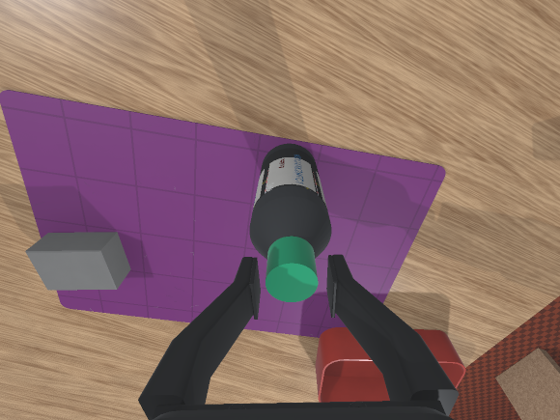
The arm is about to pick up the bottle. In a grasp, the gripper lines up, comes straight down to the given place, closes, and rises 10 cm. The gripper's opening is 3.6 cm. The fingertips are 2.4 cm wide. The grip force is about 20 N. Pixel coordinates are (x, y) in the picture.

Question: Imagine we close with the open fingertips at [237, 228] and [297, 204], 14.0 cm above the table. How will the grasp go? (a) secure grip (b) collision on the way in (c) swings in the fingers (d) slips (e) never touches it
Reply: e
